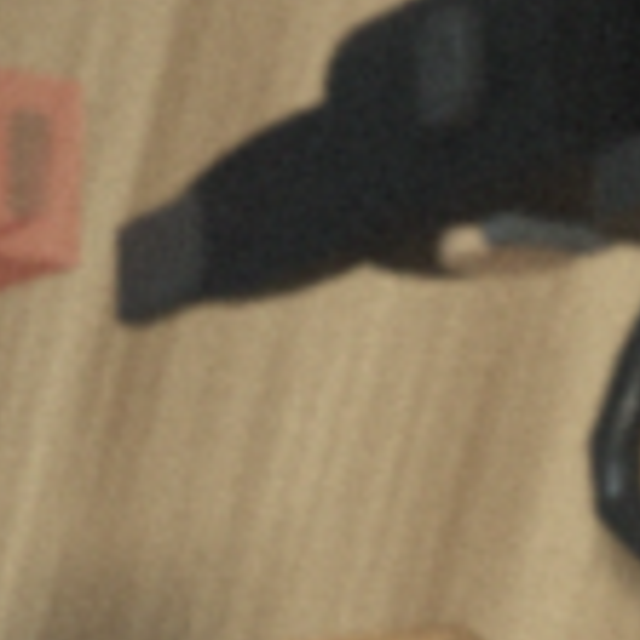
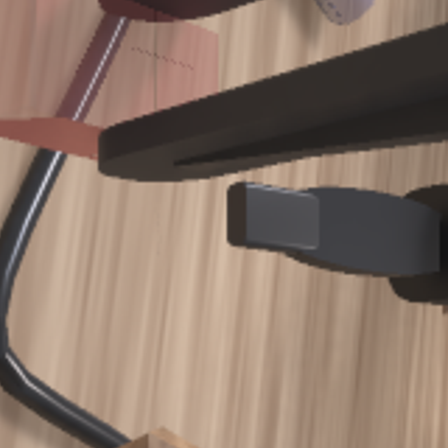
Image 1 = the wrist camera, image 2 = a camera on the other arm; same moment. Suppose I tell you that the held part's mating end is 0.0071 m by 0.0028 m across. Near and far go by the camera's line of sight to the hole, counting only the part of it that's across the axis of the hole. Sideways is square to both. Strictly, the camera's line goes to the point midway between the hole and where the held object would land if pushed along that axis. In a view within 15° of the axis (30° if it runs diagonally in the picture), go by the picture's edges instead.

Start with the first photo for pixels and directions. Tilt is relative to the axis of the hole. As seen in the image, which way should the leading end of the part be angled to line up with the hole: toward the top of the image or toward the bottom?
top
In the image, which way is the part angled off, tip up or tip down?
Tip down
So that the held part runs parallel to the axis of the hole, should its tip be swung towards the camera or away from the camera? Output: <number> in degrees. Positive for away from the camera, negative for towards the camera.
-7
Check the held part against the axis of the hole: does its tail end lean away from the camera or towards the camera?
Towards
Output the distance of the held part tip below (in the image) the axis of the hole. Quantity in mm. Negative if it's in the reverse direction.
+9
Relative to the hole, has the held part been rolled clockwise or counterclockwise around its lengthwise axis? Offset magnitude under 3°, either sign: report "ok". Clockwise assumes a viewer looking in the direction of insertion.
ok
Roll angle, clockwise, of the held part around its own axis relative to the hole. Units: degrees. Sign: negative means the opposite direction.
-1
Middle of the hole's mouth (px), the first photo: (29, 165)
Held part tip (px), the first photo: (132, 276)
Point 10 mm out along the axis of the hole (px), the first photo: (108, 134)
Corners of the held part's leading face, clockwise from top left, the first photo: (114, 221), (152, 225), (151, 331), (113, 328)
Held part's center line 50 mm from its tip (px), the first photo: (565, 85)
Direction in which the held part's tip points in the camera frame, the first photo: [-0.38, 0.00, 0.93]
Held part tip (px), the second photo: (236, 213)
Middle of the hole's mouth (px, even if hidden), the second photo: (182, 105)
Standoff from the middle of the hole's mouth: 12 mm
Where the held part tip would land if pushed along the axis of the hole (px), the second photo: (173, 198)
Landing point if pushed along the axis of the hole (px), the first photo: (38, 305)
